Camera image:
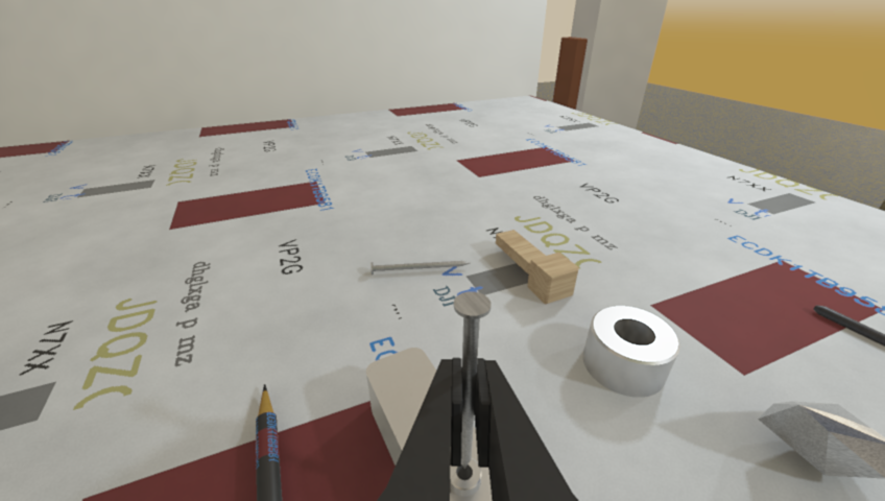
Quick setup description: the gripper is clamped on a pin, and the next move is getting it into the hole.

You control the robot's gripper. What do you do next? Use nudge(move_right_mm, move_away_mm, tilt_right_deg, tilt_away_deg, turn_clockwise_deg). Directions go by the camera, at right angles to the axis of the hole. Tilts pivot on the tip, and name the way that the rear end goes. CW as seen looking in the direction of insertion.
nudge(0.0, -0.5, 0, 0, 0)
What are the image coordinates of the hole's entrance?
(464, 471)
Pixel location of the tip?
(464, 467)
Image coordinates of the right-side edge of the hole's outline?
(472, 472)
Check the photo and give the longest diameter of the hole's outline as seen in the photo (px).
17 px
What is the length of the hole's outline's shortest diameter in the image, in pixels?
16 px
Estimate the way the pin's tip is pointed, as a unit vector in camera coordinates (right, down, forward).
[0.00, 0.85, 0.53]
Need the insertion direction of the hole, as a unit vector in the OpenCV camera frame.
[0.00, 0.85, 0.53]
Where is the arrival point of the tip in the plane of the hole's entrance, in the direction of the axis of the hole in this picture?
(464, 470)
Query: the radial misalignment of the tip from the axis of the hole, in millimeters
0.5 mm
